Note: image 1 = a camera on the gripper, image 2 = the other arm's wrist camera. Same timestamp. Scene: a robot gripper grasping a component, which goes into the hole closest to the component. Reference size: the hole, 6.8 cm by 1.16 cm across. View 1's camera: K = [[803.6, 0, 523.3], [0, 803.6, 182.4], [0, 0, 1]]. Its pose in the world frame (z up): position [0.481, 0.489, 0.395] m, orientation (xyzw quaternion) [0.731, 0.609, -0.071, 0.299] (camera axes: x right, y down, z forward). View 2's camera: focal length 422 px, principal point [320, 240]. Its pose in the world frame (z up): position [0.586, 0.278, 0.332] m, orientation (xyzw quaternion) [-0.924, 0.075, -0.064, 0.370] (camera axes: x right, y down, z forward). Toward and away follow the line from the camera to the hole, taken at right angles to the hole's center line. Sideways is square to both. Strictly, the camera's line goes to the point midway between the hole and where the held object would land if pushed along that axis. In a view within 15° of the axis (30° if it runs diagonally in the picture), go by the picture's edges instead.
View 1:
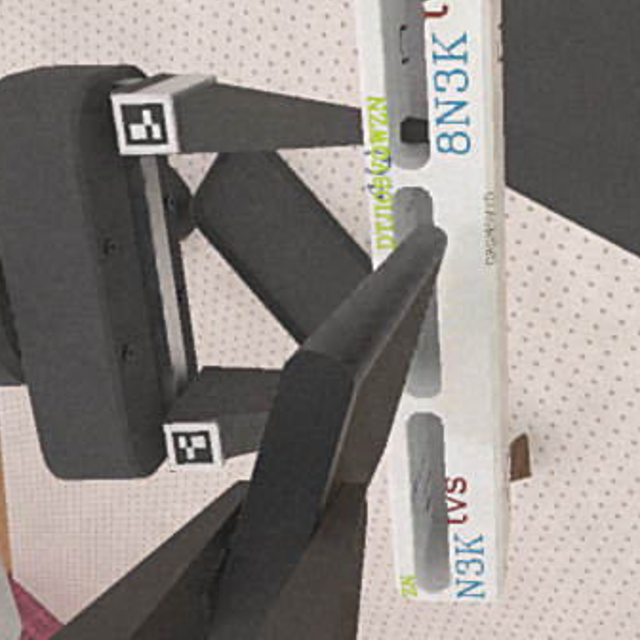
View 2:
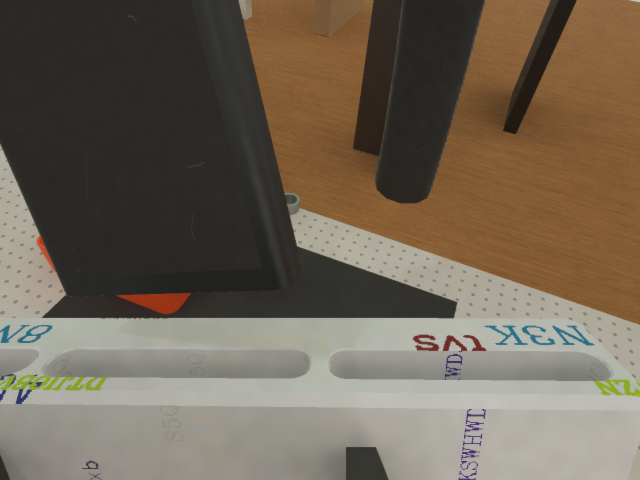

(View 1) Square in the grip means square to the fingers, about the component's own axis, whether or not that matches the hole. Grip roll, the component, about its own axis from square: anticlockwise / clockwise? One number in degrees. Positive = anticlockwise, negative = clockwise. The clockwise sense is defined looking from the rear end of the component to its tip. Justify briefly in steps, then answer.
Across its tip, its midline runs from [381, 336] to [416, 347]
Square in the fingers, that would run from [380, 341] to [417, 341]
So it's rolled about 17° clockwise
So: -17
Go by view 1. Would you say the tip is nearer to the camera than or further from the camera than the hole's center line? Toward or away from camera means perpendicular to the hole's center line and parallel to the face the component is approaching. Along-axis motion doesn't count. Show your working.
View 1: tip at [398, 341], hole at [417, 297]
View 2: tip at [173, 284], hole at [178, 361]
Let g be the gap along the axis, d the offset away from view 1's camera, and s the offset to the right in view 1
s ≈ 0.1 mm
In view 1 it looks 12.7 mm out along the axis: 0.45 g + 0.89 d = 12.7
In view 2 it looks 17.6 mm out along the axis: 0.83 g - 0.43 d + 0.37 s = 17.6
Solving: g = 22.6 mm, d = 2.8 mm
So: Further
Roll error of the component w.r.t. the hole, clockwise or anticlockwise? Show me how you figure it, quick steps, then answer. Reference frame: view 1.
Across its tip, its midline runs from [381, 336] to [416, 347]
Matched to the hole, that would run from [380, 341] to [417, 341]
So it's rolled about 17° clockwise
So: Clockwise
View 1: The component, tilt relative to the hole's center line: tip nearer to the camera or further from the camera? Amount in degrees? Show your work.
If it were straight, the component would be seen about 30° from end-on
It's seen about 20° from end-on
Its rear end leans 30 - 20 = 10° nearer to the camera, so its tip points further from the camera
So: 10° further
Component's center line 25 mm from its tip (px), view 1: [380, 373]
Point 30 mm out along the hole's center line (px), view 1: [396, 346]
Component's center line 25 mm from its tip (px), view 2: [138, 181]
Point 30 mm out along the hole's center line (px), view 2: [159, 253]
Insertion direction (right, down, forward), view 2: [0.02, 0.93, 0.36]
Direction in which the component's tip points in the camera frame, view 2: [0.20, 0.93, 0.31]
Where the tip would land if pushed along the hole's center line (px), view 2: [186, 363]
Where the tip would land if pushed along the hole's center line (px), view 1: [414, 305]
